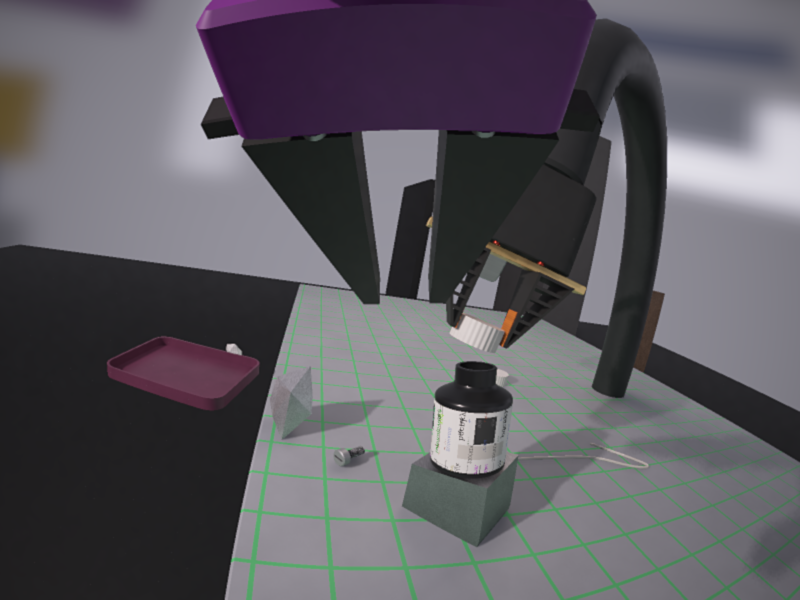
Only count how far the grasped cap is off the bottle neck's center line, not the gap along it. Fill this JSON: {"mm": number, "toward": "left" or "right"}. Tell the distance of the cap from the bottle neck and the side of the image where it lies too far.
{"mm": 4, "toward": "left"}
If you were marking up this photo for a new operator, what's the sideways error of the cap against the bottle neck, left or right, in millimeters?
Left, 4 mm
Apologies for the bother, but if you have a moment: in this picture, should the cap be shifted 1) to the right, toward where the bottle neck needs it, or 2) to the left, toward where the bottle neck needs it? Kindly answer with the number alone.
1
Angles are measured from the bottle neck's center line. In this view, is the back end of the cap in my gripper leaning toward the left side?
No
